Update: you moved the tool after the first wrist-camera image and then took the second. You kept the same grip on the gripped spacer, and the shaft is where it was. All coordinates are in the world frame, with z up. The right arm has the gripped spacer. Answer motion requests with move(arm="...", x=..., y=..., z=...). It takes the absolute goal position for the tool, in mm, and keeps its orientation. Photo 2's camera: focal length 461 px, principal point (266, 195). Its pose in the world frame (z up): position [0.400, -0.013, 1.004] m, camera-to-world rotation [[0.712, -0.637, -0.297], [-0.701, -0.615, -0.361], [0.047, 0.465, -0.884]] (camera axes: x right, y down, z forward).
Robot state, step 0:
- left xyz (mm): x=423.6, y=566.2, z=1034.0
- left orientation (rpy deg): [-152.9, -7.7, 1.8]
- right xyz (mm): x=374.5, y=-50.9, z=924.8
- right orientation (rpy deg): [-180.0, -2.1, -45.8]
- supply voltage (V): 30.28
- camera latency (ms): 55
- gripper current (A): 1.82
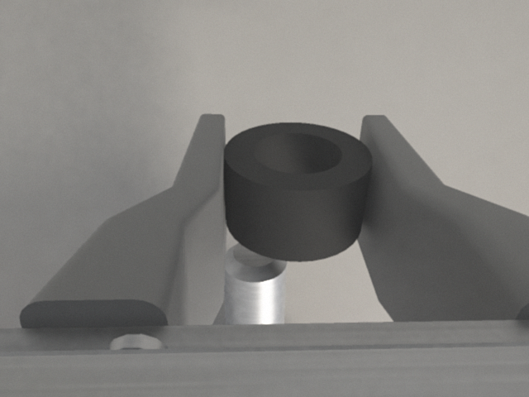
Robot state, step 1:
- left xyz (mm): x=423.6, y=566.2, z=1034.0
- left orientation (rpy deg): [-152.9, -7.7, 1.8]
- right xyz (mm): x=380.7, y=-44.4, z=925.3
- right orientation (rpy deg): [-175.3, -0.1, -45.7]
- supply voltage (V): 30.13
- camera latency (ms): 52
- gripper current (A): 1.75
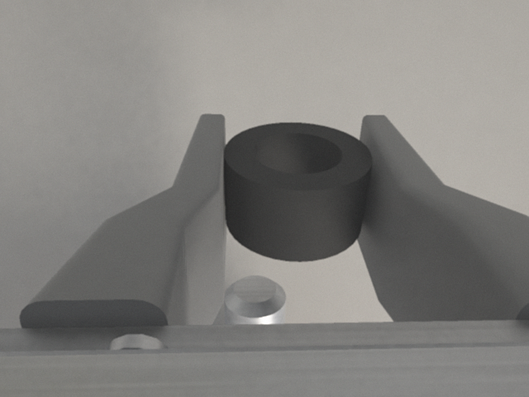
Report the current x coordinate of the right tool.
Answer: 380.7
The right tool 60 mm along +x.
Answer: move(arm="right", x=440.7, y=-44.4, z=925.3)
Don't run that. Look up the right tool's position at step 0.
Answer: x=374.5, y=-50.9, z=924.8
